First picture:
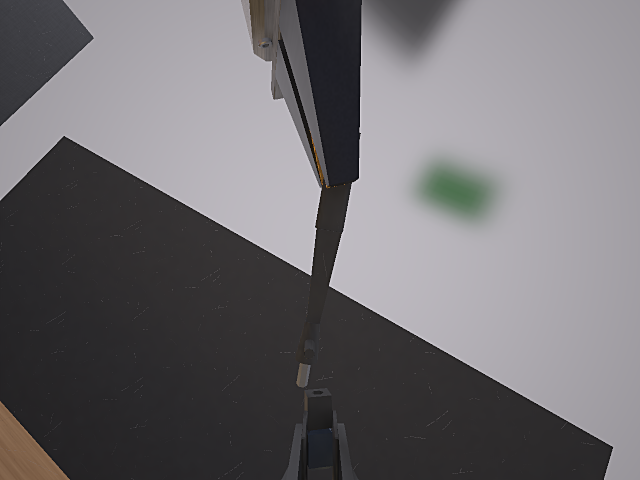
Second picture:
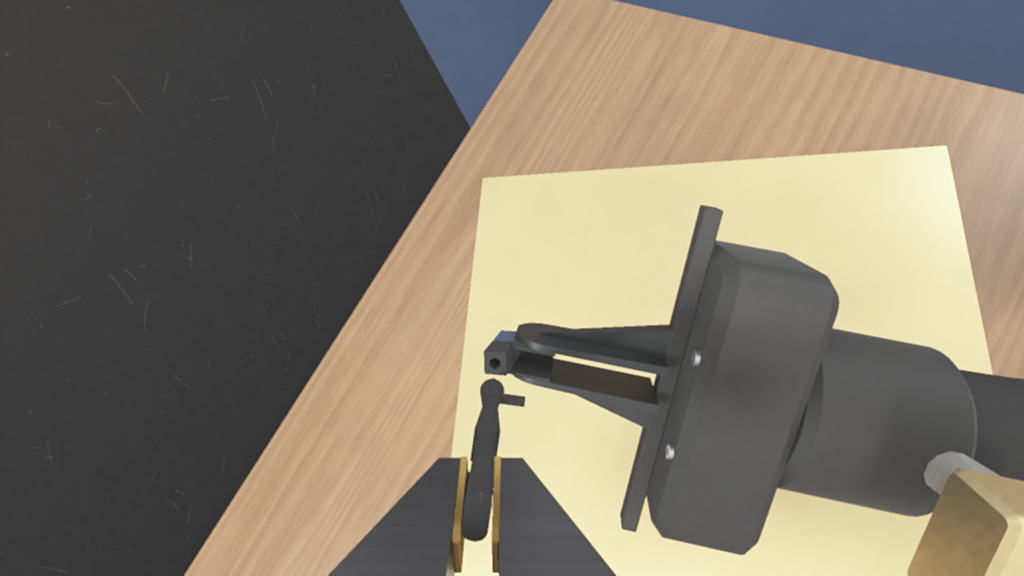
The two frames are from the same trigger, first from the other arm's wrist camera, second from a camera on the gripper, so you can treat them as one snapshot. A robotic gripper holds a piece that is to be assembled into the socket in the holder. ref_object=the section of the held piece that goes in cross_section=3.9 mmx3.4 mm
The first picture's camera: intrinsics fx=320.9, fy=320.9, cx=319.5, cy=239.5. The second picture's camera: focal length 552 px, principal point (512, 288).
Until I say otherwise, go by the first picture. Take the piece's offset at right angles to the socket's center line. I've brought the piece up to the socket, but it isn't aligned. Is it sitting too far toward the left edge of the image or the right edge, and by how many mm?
The left edge, 6 mm

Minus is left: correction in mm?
6 mm

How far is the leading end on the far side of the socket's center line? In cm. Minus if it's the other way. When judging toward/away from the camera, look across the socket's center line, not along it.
-0.1

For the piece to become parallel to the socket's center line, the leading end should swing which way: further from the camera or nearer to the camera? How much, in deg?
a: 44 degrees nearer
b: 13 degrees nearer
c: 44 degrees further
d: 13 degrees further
b

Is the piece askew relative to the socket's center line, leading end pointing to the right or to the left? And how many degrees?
left, 11 degrees

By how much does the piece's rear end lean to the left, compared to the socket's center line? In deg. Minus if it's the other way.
-11
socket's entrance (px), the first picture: (317, 392)
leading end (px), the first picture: (301, 384)
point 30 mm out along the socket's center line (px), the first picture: (315, 306)
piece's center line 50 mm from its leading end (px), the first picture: (326, 246)
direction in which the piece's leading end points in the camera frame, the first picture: [-0.17, 0.98, 0.09]
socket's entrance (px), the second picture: (494, 363)
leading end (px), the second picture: (493, 382)
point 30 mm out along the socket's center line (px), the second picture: (466, 402)
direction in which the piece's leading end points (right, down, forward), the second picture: [0.00, -0.10, 0.99]
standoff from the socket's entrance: 0.3 cm
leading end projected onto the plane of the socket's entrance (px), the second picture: (495, 378)
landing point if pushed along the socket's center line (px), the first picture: (301, 394)

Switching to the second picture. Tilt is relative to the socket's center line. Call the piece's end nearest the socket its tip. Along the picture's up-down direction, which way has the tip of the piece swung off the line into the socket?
Downward
